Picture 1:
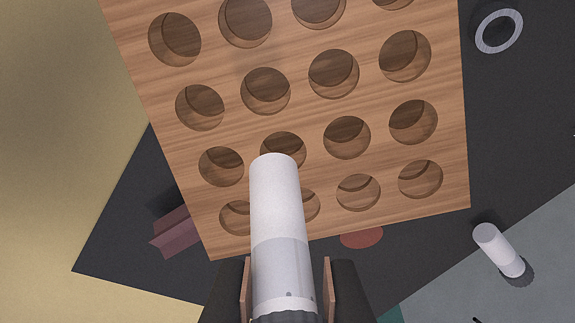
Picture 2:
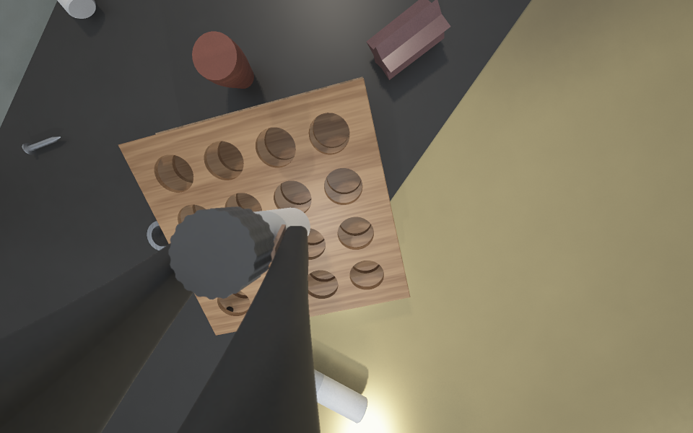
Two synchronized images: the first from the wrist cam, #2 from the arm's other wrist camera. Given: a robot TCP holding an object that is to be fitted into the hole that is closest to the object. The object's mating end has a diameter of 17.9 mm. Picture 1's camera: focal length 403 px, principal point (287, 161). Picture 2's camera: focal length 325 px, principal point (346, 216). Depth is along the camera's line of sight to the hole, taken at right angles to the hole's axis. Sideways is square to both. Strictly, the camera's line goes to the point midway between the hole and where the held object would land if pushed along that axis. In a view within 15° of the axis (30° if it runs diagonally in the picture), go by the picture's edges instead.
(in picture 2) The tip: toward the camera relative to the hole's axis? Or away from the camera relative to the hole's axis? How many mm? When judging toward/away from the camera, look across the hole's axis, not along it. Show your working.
Picture 2: tip at (291, 226), hole at (292, 198)
Picture 1: tip at (273, 168), hole at (283, 153)
Let g be the gap along the axis, d the offset away from picture 2's camera, and s the offset to the right in picture 2
s ≈ 5.3 mm
In picture 2 it looks 11.7 mm out along the axis: 0.37 g + 0.93 d - 0.04 s = 11.7
In picture 1 it looks 5.7 mm out along the axis: 0.43 g - 0.83 d - 0.37 s = 5.7
Solving: g = 24.1 mm, d = 3.2 mm
Final answer: Away, 3.2 mm
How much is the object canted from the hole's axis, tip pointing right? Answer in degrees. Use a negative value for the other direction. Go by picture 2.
12
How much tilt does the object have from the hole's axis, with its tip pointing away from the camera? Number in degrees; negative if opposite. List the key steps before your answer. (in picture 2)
Tip at (291, 226)
50 mm back along its center line: (250, 240)
If it were straight, that would be at (266, 289)
The difference has a component of 33.5 px toward the camera
At about 2.63 px/mm, that's 33.5 / 2.63 = 12.7 mm
Its tail end leans asin(12.7 / 50) = 15° that way, so its tip points away from the camera
Final answer: 15
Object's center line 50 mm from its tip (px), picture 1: (283, 294)
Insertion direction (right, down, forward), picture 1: [0.00, -0.44, 0.90]
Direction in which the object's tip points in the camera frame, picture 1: [-0.08, -0.71, 0.70]
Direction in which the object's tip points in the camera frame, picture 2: [0.10, -0.06, 0.99]
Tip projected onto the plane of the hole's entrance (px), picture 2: (299, 208)
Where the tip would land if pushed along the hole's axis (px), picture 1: (275, 142)
